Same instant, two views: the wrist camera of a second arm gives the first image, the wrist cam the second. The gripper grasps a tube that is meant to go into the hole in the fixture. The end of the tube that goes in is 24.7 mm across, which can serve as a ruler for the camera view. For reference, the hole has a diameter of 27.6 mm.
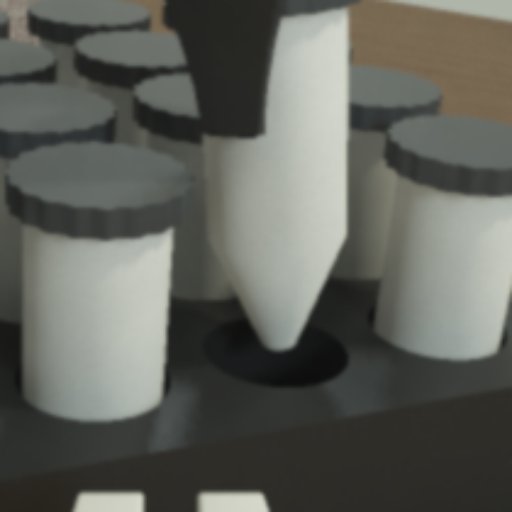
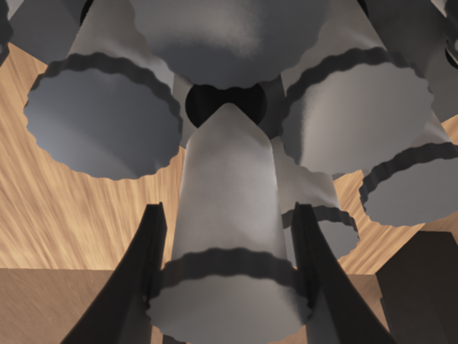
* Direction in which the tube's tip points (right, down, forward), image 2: [0.00, -0.69, 0.73]
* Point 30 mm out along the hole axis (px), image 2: [229, 177]
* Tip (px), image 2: [229, 110]

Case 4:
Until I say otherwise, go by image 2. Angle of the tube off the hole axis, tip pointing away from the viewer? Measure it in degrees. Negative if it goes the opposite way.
7
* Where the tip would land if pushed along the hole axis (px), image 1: [278, 349]
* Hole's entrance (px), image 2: [226, 107]
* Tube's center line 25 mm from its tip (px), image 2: [229, 161]
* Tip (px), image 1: [278, 342]

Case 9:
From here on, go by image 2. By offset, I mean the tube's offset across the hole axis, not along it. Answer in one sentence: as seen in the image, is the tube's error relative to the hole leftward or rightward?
Its error is rightward.
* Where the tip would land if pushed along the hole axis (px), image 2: [228, 107]
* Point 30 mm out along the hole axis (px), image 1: [292, 202]
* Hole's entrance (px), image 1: [275, 350]
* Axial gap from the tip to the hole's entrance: 2 mm
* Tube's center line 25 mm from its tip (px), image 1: [276, 218]
